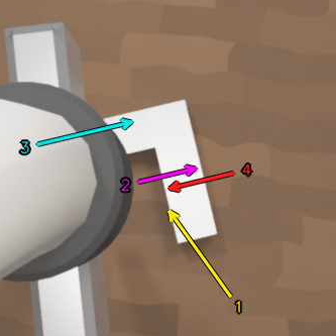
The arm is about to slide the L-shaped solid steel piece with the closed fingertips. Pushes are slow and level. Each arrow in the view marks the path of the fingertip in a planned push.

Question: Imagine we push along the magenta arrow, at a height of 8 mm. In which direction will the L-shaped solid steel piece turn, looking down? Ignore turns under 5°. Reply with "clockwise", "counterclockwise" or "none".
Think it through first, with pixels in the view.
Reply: The push goes from [139, 181] to [194, 168].
In the view, it goes mostly right.
The center of mass is at [166, 161].
The push's line passes below the center of mass.
Pushing right, below the center of mass, turns it counterclockwise.
Answer: counterclockwise
